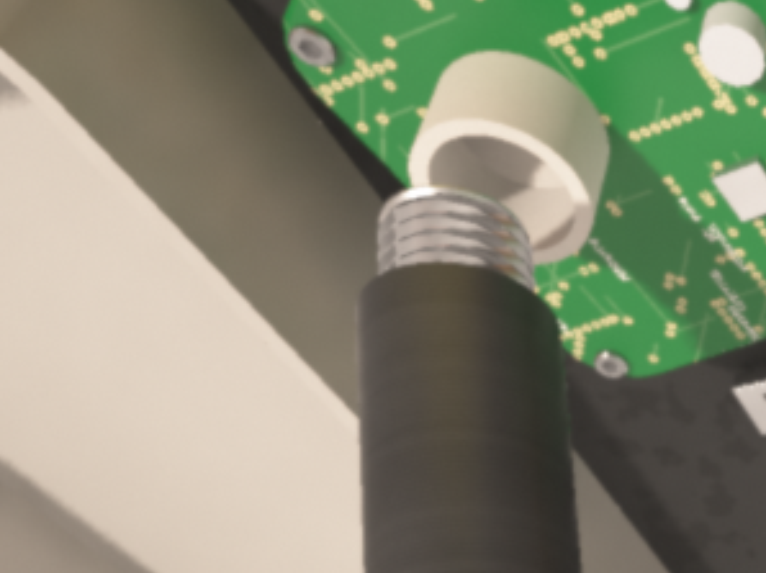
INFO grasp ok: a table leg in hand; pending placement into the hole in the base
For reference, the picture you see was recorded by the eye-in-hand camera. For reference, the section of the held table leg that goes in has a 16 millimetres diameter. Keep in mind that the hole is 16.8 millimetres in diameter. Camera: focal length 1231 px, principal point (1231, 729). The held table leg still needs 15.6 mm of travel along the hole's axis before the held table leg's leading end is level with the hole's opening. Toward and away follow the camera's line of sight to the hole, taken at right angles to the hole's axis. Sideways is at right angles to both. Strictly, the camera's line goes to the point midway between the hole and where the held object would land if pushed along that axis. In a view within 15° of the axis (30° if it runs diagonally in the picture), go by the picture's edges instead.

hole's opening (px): (503, 195)
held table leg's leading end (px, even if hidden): (456, 233)
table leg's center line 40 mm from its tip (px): (473, 509)
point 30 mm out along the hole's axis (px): (454, 349)
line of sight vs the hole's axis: 38.4°
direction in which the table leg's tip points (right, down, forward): [-0.27, -0.89, 0.36]
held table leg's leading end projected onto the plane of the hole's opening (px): (482, 157)
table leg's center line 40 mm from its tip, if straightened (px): (374, 473)
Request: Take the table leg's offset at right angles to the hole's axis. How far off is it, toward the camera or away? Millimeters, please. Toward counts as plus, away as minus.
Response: +4 mm
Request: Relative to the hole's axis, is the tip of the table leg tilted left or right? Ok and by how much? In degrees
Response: left, 13.4°
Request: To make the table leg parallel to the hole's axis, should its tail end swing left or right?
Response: left
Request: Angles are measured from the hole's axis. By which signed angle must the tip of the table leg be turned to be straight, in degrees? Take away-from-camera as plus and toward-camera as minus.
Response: +2.9°
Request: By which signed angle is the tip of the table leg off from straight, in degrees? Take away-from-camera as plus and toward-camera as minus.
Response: -2.9°
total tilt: 13.7°
